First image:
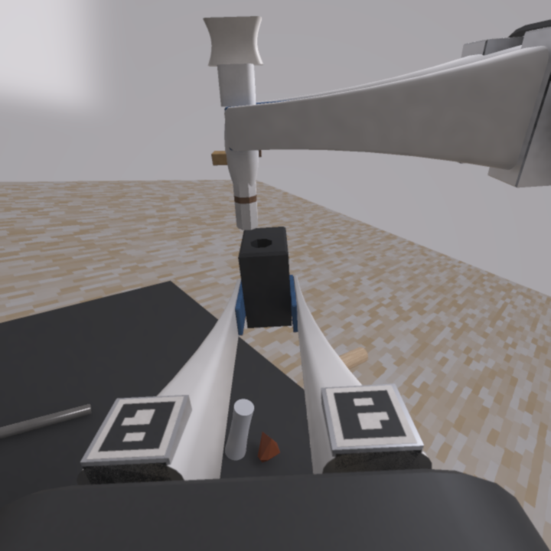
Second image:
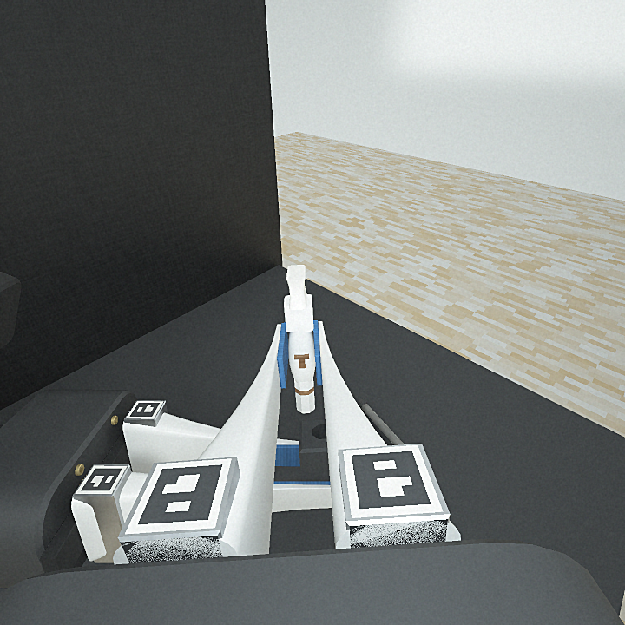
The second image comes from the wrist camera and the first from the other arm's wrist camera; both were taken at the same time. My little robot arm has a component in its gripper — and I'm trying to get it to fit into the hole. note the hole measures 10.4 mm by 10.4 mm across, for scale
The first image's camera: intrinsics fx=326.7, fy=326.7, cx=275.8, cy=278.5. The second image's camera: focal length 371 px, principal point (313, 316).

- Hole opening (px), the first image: (261, 243)
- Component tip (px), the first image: (247, 226)
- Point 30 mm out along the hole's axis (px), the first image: (255, 178)
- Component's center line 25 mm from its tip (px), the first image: (243, 167)
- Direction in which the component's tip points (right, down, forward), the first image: [0.02, 0.87, 0.49]
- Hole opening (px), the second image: (322, 431)
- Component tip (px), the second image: (306, 407)
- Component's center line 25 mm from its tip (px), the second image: (303, 366)
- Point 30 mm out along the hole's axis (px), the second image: (320, 381)
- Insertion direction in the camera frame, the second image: [0.05, 0.91, 0.41]
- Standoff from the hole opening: 11.5 mm
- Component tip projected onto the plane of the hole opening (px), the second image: (307, 425)
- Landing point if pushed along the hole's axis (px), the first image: (250, 250)

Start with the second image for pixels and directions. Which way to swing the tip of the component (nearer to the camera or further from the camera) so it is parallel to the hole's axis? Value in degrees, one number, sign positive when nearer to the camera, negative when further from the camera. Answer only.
2.2

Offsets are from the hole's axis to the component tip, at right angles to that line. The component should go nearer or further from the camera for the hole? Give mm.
Nearer, 4.8 mm.

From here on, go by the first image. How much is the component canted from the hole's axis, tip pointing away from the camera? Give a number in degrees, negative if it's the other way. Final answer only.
0.3
